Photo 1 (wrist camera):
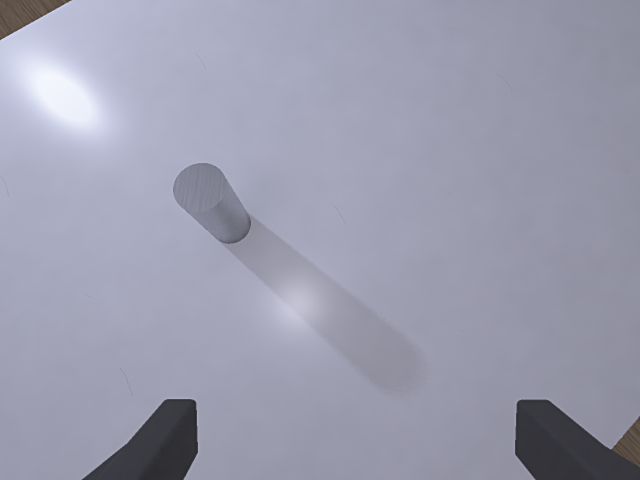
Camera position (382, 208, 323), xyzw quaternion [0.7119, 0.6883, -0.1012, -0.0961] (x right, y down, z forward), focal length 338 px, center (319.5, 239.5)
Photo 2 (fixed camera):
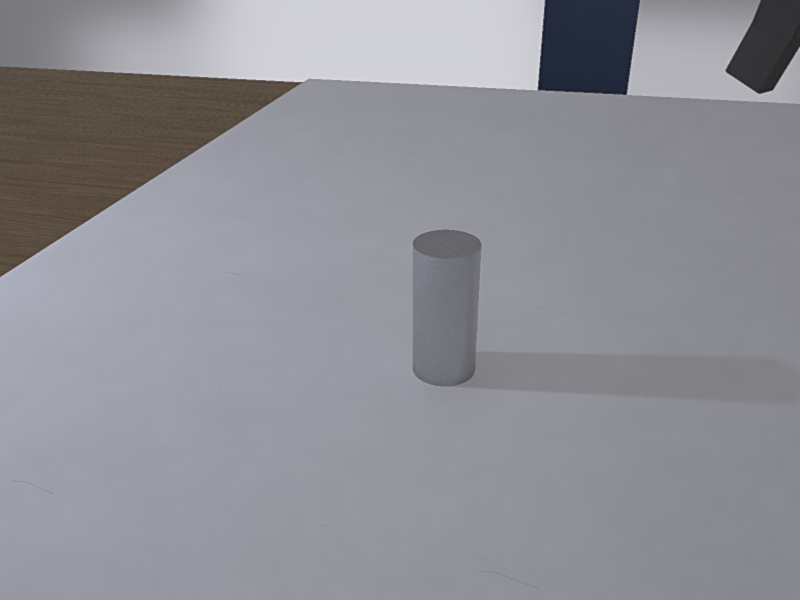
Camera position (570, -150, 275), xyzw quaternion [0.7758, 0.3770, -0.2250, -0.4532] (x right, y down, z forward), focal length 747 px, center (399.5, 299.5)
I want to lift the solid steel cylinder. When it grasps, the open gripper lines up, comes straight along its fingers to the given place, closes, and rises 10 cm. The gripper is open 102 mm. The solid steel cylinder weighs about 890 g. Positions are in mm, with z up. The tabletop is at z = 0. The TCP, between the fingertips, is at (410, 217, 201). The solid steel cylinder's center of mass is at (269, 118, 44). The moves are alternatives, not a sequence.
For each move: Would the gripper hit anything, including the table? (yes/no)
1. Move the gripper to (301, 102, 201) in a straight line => no
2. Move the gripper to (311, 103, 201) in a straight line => no
